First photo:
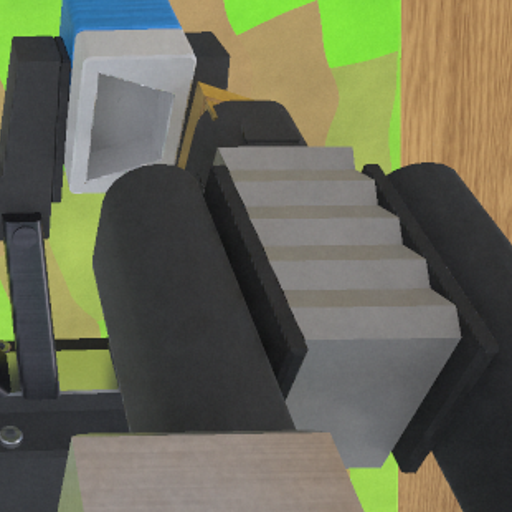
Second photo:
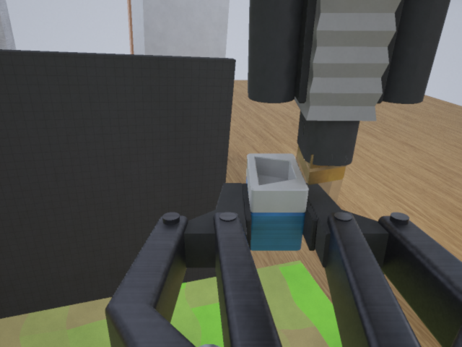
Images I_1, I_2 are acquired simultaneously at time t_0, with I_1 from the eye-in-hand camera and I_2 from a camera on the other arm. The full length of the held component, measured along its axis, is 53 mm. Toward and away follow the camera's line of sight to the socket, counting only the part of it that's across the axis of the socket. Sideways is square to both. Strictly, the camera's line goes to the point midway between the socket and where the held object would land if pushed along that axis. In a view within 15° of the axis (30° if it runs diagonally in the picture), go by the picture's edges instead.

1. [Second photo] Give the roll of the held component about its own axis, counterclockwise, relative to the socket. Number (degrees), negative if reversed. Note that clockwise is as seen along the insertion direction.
-1

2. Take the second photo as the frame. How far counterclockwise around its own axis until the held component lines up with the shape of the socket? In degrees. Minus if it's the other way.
+1

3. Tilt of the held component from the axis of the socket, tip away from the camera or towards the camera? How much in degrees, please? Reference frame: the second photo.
0°
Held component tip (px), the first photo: (219, 134)
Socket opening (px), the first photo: (129, 129)
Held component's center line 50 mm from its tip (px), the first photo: (336, 388)
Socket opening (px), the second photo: (274, 169)
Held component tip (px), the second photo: (319, 170)
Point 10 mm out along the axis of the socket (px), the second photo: (276, 140)
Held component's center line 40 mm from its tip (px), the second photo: (338, 36)
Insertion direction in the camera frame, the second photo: [0.00, 0.89, 0.46]
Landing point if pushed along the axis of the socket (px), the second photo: (319, 171)
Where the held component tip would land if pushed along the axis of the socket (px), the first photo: (219, 133)

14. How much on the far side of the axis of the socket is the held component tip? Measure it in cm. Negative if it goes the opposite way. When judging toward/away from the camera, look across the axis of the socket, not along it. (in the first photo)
+0.74

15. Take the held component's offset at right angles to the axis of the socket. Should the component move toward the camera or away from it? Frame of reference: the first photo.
toward

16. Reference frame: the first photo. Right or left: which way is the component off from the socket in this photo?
It's off to the right.

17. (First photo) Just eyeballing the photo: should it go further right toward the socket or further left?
It should go further left.
